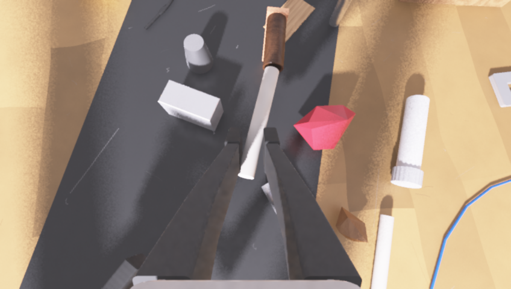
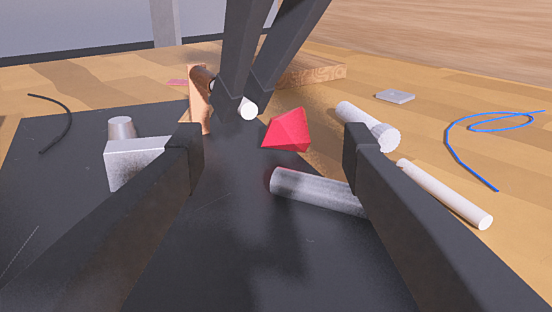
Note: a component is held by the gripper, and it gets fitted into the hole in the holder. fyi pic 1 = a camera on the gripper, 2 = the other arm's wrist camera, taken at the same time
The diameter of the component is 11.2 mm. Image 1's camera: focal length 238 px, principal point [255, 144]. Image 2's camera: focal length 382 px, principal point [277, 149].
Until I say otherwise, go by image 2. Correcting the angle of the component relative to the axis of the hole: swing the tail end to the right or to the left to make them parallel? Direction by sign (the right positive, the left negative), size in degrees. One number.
8
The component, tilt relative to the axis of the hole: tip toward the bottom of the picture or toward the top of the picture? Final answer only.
down
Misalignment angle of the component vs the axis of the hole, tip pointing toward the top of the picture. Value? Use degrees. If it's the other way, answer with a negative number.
-5
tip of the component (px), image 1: [271, 71]
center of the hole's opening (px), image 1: [273, 68]
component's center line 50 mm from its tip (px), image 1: [257, 129]
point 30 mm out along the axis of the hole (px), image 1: [270, 104]
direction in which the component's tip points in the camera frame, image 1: [0.23, -0.92, 0.31]
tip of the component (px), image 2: [216, 86]
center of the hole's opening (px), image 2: [216, 86]
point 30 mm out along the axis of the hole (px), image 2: [231, 96]
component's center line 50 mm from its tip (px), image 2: [234, 99]
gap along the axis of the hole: 0.3 cm
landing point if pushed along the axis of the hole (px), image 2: [215, 85]
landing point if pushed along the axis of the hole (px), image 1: [272, 67]
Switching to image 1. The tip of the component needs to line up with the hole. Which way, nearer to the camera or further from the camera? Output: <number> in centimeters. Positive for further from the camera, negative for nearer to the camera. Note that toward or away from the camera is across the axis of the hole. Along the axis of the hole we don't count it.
0.1
